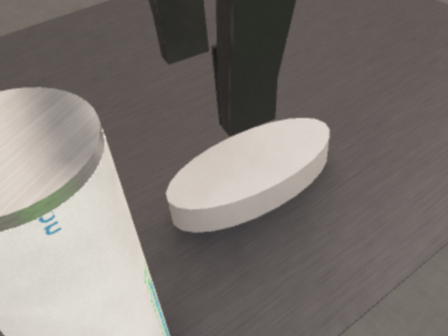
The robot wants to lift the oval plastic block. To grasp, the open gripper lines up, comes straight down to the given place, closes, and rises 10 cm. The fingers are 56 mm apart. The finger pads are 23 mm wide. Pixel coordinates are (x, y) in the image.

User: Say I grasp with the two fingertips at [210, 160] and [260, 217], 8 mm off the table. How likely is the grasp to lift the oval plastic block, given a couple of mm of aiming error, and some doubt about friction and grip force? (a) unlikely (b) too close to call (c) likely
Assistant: b
